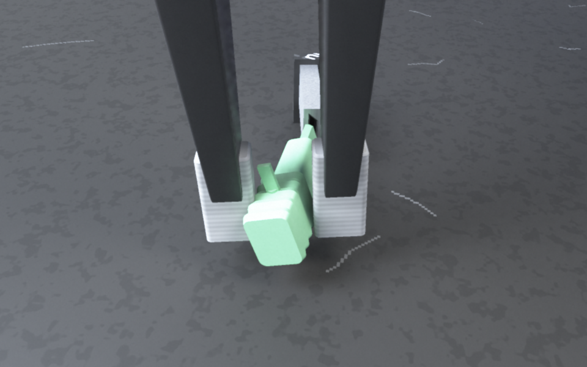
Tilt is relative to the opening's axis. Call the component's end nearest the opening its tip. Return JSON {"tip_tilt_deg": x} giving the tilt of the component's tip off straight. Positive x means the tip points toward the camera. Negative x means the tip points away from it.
{"tip_tilt_deg": -2}
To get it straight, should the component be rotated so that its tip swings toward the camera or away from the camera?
Toward the camera
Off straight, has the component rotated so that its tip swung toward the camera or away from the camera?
Away from the camera
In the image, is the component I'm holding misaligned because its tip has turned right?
Yes
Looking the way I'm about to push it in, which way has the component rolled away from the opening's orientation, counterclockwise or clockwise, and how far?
Counterclockwise, 19°.
